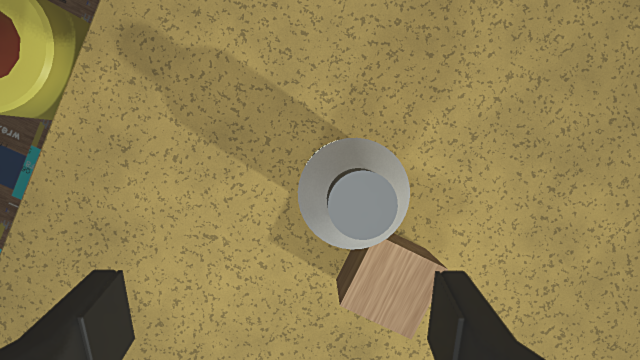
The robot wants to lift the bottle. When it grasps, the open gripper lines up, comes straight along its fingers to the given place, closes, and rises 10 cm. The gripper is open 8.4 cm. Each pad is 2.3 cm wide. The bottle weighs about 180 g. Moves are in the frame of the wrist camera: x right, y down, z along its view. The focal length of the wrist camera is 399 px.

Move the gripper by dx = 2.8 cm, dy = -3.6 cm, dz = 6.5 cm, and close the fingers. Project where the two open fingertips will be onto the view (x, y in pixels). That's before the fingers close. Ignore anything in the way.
(263, 176) and (453, 177)

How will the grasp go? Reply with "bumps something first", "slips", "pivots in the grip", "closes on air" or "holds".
holds

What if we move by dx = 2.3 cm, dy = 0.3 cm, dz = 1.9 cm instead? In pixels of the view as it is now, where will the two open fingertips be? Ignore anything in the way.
(226, 296) and (483, 297)

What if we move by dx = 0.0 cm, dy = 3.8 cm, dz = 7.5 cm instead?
(206, 335) and (386, 335)

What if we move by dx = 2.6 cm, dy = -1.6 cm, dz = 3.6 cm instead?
(245, 231) and (472, 232)

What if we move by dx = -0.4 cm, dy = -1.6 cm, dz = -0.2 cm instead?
(111, 249) and (418, 250)

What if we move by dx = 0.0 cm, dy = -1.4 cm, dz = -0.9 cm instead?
(113, 261) and (439, 262)

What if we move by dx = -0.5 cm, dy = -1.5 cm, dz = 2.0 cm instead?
(142, 241) and (396, 242)
